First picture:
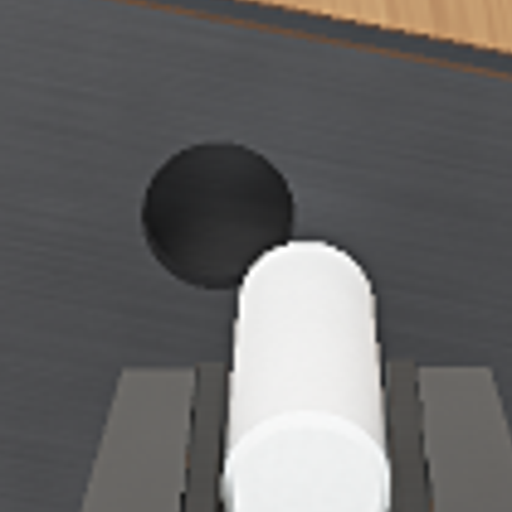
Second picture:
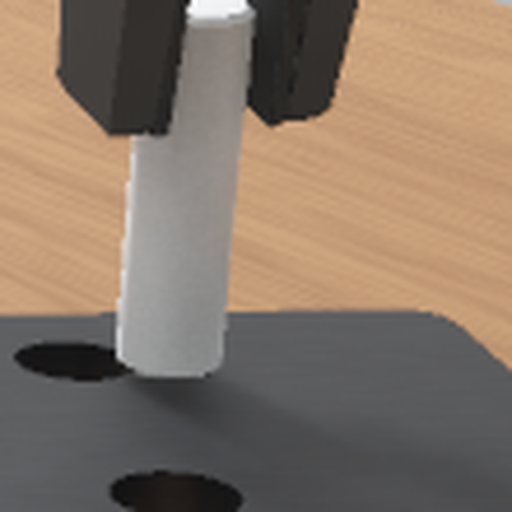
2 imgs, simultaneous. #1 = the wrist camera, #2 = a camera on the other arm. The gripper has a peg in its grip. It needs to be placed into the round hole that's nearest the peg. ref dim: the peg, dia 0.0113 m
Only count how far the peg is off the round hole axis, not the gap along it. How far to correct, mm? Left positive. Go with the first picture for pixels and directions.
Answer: 7.4 mm
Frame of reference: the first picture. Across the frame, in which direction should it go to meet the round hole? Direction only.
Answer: left
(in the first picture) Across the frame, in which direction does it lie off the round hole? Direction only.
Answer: right
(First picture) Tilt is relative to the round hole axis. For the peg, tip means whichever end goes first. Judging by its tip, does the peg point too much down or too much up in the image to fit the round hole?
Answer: up
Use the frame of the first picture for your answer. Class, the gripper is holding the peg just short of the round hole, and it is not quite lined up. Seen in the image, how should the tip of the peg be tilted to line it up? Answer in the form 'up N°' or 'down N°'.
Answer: down 4°
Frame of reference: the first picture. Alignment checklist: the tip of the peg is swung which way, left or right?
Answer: right
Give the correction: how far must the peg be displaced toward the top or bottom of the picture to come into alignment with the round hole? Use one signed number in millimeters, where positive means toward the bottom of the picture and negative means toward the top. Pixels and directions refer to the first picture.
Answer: -7.3 mm
